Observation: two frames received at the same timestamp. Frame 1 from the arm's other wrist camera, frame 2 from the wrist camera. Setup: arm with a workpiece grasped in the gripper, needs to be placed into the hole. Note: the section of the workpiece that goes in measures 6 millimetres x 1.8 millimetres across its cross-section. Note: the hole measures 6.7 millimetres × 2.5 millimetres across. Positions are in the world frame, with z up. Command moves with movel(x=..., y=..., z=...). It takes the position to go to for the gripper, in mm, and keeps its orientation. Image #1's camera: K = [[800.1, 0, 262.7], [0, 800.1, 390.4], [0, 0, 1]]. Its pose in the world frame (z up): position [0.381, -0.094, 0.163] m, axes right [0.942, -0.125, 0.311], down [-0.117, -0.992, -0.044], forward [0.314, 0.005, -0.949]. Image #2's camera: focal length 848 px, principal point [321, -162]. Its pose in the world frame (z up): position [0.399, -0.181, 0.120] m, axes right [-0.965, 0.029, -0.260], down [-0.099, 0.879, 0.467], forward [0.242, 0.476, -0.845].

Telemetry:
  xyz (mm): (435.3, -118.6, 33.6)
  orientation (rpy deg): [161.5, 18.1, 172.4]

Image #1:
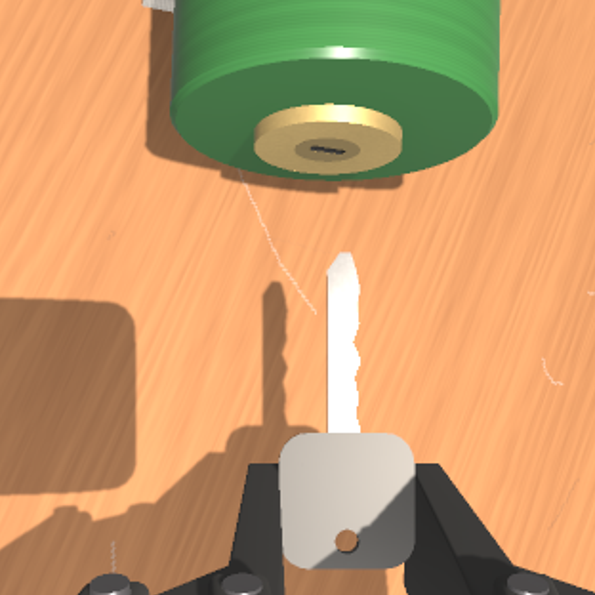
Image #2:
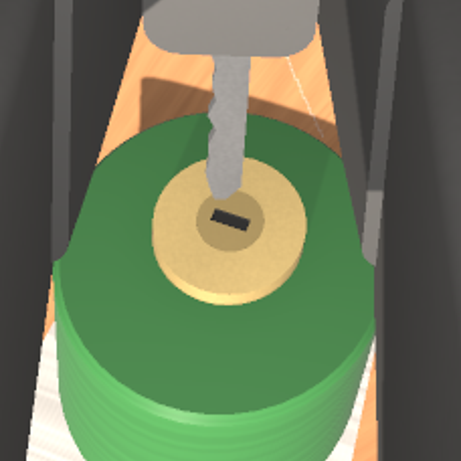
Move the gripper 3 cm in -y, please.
movel(x=435.3, y=-148.6, z=33.6)
